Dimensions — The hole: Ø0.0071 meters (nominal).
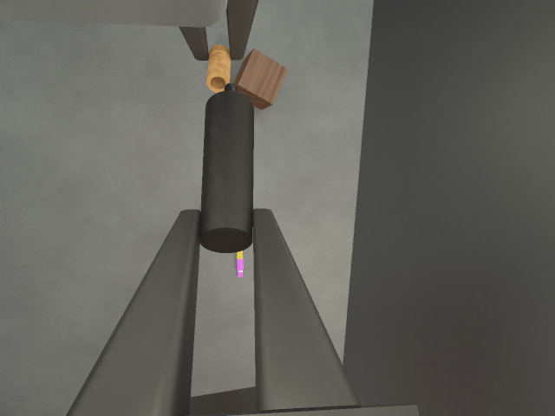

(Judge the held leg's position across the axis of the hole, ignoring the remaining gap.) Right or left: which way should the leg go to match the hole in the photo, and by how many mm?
Left, 5.9 mm
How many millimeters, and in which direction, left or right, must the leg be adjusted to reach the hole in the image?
5.9 mm, left
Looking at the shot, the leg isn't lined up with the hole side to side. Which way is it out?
Right
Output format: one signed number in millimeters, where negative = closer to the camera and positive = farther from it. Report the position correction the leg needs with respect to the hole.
1.6
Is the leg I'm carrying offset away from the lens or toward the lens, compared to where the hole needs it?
It's offset toward the lens.
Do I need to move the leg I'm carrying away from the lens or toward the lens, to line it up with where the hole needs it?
I need to move it away from the lens.
